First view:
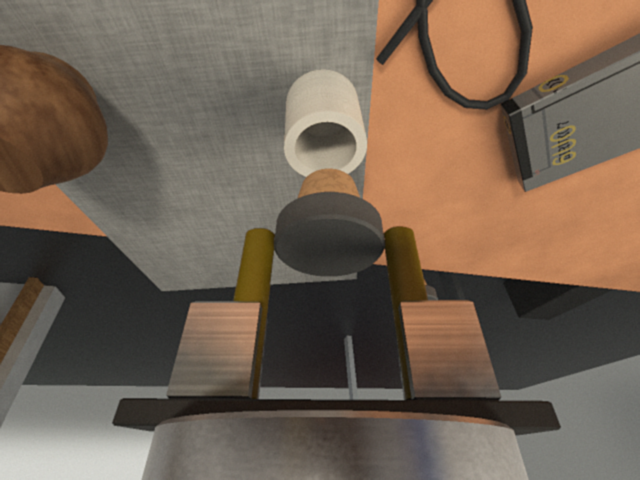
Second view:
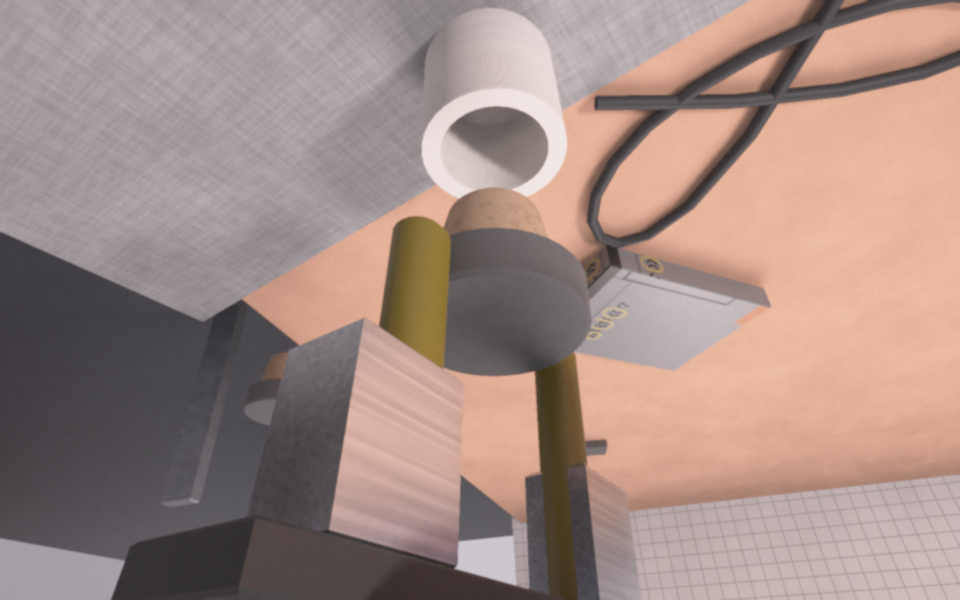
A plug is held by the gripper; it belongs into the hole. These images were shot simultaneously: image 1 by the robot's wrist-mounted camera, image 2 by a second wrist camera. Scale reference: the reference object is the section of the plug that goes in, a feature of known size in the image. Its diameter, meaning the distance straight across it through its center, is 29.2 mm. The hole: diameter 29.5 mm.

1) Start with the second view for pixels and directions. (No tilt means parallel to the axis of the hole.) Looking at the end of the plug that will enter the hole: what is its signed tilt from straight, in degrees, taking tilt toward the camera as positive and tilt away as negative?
-2°

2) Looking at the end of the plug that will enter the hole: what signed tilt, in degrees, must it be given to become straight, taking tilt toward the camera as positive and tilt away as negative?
2°

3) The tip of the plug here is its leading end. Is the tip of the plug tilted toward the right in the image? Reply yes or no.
yes

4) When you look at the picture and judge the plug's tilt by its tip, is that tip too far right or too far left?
The tip is too far right.

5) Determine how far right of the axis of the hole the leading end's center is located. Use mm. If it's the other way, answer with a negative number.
-1.5

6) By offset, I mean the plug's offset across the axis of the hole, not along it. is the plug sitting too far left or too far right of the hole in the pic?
too far left
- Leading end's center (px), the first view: [328, 188]
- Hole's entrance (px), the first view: [325, 149]
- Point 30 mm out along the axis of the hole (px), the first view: [329, 194]
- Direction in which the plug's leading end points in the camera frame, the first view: [0.01, -0.81, 0.59]
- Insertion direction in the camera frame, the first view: [-0.04, -0.79, 0.61]
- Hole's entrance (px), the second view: [494, 152]
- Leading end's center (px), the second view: [493, 222]
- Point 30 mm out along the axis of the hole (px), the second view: [500, 236]
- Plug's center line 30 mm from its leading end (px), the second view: [494, 323]
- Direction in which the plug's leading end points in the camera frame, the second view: [0.01, -0.81, 0.59]
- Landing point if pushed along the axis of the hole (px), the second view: [489, 155]
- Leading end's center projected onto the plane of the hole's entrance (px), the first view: [325, 152]

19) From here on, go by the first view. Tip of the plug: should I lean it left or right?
Left.

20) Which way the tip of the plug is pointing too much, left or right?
It points too much to the right.
